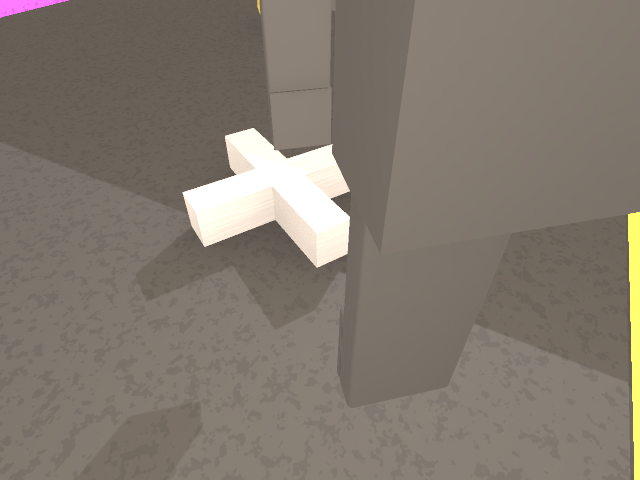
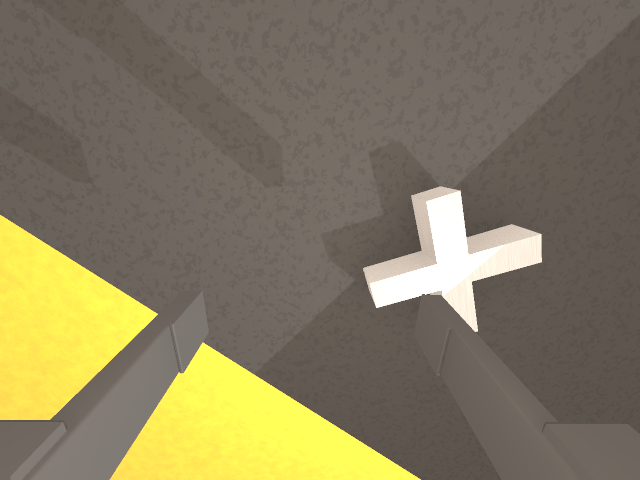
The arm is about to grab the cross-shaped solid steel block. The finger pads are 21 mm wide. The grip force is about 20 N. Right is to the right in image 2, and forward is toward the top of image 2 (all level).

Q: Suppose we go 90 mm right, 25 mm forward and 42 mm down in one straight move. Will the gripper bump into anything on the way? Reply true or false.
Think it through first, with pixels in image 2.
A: Path of the gripper's tip: (312, 313) to (469, 229)
Height above the table: 51 mm to 9 mm
After 76 mm, a finger hits the cross-shaped solid steel block at (524, 238).
Answer: true
